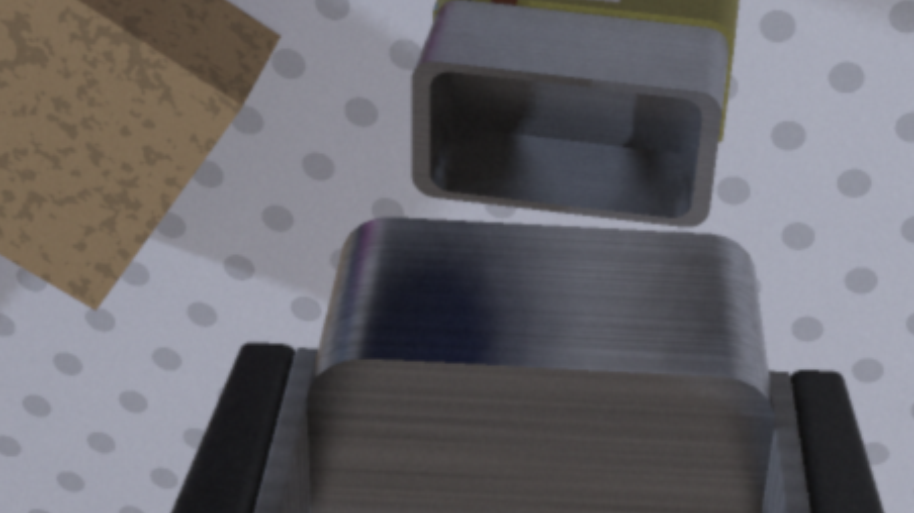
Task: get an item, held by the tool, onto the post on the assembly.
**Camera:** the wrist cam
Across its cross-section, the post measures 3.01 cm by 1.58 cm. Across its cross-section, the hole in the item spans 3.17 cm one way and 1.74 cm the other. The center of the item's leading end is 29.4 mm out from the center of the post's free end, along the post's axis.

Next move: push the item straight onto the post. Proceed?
No. Tilt the item's back end 6 degrees to the left and 4 degrees further from the camera, pivoting on its leading end. Shift the item 2 mm to the left and 2 mm further from the camera. Then guide it straight on.
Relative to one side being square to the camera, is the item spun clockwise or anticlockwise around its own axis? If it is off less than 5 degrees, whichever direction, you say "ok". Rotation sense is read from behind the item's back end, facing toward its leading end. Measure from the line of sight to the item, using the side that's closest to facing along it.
ok
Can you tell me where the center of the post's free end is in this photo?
[562, 146]
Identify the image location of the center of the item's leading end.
[546, 322]
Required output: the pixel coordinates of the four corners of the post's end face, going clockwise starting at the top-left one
[410, 58], [724, 94], [707, 230], [411, 195]
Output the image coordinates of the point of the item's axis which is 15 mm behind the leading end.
[540, 435]
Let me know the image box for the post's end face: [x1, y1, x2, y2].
[410, 58, 724, 230]
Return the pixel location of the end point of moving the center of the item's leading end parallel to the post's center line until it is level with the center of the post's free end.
[588, 137]
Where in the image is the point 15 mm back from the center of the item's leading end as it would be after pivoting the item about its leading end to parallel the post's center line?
[519, 442]
